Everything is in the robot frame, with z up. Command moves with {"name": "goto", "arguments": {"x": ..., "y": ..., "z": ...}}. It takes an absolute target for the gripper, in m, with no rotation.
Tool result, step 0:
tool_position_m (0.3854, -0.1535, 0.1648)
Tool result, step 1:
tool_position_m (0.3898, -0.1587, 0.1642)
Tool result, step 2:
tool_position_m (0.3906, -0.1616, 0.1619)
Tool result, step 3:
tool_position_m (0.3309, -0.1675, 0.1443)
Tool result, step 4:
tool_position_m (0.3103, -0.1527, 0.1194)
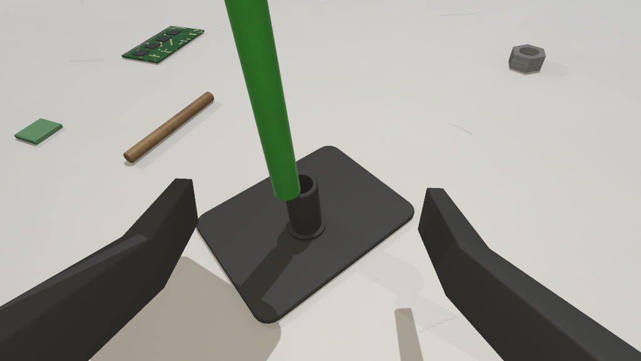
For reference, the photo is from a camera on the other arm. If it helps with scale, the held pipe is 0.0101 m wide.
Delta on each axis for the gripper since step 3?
(-0.0206, 0.0148, -0.0249)

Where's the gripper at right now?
(0.3103, -0.1527, 0.1194)
